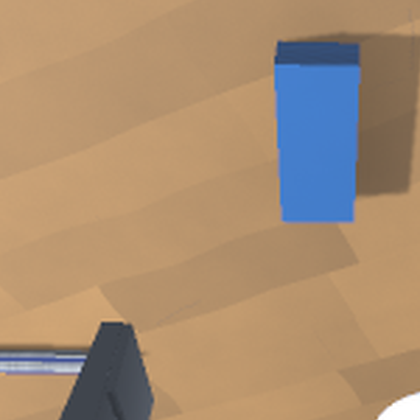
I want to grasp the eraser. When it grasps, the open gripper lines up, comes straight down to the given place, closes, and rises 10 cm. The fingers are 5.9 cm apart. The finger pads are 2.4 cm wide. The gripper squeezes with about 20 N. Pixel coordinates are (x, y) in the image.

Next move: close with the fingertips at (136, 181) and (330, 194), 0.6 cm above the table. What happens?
A finger hits the eraser on the way in.
